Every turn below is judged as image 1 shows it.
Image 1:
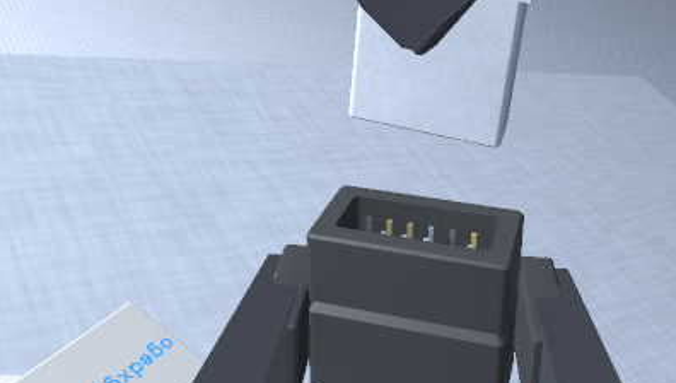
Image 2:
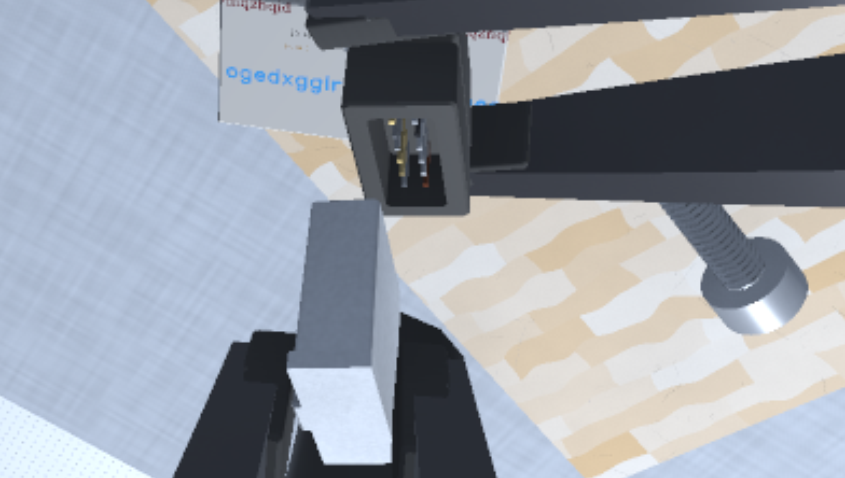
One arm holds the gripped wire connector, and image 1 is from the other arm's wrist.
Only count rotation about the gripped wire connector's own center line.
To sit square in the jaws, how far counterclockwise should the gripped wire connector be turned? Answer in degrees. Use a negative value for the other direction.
-11
